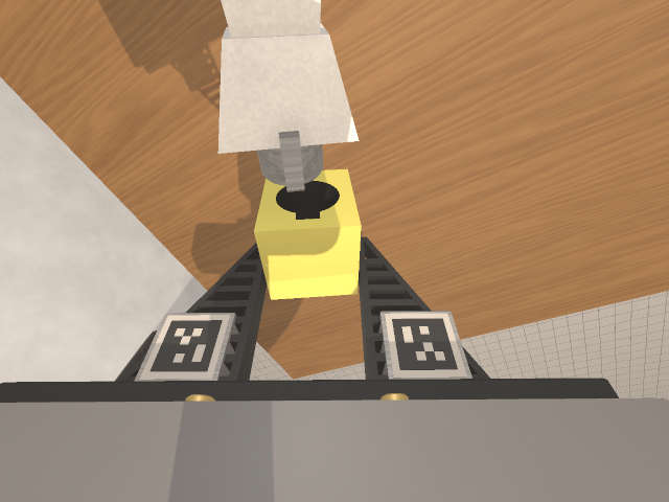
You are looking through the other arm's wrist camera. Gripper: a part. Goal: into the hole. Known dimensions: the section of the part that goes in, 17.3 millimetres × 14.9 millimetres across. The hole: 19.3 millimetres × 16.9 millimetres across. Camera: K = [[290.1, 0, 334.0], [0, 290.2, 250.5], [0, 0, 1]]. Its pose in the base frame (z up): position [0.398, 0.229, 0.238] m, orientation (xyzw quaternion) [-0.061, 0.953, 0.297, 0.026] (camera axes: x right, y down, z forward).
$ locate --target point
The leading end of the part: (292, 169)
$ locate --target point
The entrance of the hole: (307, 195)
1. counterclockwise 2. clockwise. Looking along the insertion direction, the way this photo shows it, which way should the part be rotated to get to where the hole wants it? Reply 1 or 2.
2
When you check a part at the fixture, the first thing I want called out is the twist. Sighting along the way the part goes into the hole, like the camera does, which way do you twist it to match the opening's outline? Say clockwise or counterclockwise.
clockwise
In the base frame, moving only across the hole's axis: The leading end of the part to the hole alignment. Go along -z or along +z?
-z
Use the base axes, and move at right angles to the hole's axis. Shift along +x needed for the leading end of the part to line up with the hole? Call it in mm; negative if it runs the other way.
-3
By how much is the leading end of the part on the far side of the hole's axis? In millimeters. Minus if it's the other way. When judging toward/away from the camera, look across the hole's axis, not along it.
-1
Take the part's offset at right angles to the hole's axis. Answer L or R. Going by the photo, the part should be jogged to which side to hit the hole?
R
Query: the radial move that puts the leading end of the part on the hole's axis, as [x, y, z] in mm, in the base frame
[-2.8, -0.5, -1.3]
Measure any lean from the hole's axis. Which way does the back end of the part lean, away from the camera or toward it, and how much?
Toward the camera, 6 degrees.
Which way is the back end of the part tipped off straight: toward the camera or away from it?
The back end is tipped toward the camera.
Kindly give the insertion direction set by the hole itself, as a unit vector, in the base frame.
[-0.11, 0.99, -0.12]
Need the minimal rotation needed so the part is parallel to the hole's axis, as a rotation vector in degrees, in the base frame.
[6, 1, 1]
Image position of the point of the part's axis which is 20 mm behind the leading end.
(281, 77)
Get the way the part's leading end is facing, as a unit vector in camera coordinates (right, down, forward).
[0.01, 0.68, 0.73]
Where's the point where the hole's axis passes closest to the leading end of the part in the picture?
(305, 166)
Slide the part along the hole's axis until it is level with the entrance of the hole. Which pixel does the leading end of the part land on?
(296, 198)
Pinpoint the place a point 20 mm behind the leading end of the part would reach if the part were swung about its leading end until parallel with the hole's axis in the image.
(281, 74)
